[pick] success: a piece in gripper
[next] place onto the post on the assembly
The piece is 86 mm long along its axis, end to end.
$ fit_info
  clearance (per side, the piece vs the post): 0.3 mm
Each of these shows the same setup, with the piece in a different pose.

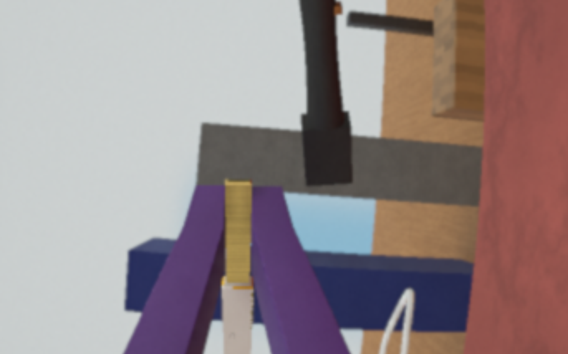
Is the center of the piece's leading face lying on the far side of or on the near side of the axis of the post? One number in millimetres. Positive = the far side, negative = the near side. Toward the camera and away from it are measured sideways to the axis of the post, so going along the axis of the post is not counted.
2.6

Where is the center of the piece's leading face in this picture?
(328, 176)

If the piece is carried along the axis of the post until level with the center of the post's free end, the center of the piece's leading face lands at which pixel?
(328, 181)

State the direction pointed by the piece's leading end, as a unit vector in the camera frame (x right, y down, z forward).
[0.13, 0.81, 0.58]

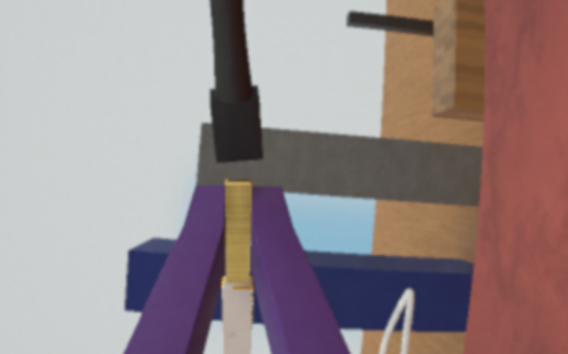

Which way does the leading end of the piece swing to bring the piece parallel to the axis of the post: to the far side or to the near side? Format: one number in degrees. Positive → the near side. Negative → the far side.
-1

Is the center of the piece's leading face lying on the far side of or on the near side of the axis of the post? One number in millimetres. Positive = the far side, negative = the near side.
3.3

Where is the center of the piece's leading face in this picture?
(239, 153)

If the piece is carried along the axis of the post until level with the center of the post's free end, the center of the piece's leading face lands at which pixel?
(238, 173)

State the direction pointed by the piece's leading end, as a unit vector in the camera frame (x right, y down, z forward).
[0.06, 0.82, 0.57]

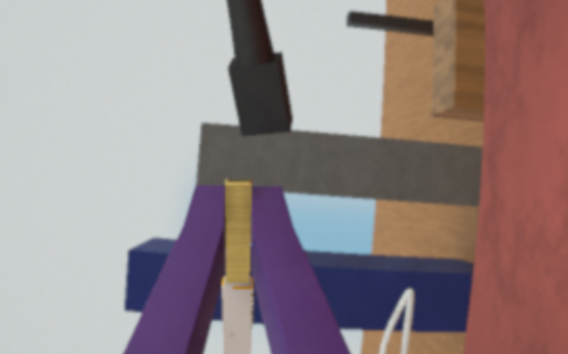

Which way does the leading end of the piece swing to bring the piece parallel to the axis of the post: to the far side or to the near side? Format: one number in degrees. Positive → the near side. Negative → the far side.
-8

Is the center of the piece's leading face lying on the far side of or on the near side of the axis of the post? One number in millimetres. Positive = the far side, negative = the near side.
-0.3

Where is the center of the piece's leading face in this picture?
(267, 127)

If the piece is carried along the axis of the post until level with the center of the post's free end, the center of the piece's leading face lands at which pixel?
(265, 182)

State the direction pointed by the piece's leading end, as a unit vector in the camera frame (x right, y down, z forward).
[0.18, 0.88, 0.45]

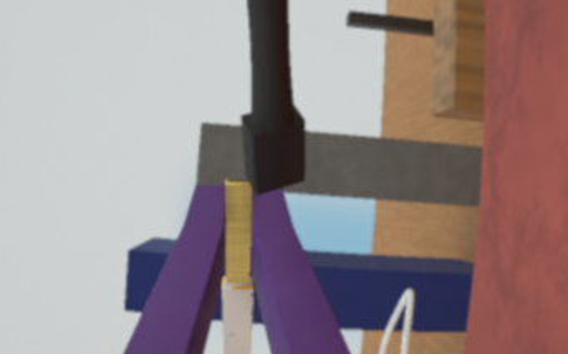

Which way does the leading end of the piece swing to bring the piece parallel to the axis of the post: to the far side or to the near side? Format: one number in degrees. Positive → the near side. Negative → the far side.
6

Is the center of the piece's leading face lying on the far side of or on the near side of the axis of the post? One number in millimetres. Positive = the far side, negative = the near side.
-14.0

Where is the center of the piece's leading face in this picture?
(275, 178)

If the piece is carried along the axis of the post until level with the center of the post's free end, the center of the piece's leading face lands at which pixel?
(272, 215)

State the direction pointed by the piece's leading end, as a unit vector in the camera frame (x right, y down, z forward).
[0.06, 0.75, 0.66]
